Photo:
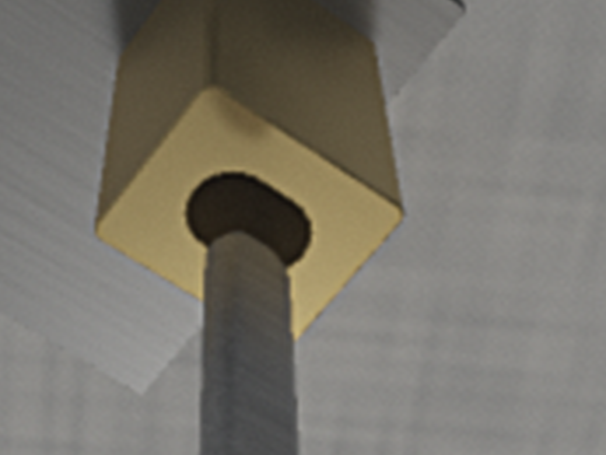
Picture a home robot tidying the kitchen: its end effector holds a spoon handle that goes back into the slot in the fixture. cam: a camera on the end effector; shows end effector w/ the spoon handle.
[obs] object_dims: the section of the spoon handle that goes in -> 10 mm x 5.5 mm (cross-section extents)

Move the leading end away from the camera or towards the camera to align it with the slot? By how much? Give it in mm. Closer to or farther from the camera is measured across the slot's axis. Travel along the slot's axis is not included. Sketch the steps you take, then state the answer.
Leading end at (247, 250), slot at (248, 223)
Gap along the axis ≈ 10.6 mm
Pushed straight in, it lands at (246, 203)
Its miss has a component of 19.9 px towards the camera
Scale that way ≈ 7.63 px/mm
Offset = 19.9 / 7.63 = 2.6 mm
=> away, 2.6 mm
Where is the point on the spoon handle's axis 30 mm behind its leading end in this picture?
(249, 411)
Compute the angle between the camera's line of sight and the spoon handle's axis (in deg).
30°
